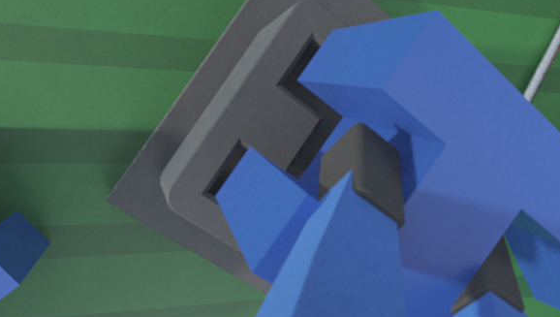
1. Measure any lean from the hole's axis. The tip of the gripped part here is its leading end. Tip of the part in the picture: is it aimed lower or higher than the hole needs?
higher

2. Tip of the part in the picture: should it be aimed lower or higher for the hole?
lower

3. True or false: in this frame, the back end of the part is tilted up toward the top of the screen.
False
